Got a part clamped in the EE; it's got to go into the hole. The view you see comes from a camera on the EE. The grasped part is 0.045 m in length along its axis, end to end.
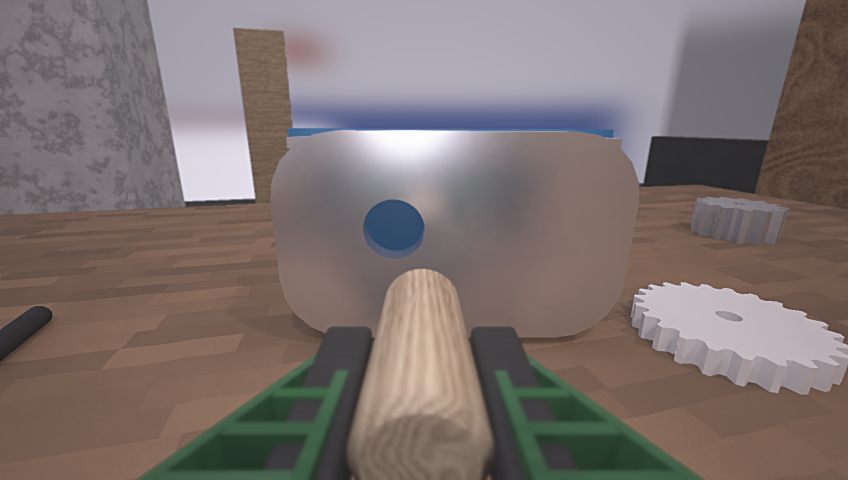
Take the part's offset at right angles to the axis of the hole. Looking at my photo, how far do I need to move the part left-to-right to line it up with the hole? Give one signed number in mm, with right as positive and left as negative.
-9 mm

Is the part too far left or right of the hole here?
right

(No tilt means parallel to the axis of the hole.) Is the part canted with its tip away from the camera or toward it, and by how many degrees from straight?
Tip away from the camera, 3.8°

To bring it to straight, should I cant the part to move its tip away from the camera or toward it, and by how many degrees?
Tip toward the camera, 3.8°

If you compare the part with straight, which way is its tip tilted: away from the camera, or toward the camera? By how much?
Away from the camera, 3.8 degrees

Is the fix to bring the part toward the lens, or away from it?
Toward the lens, 8 mm.
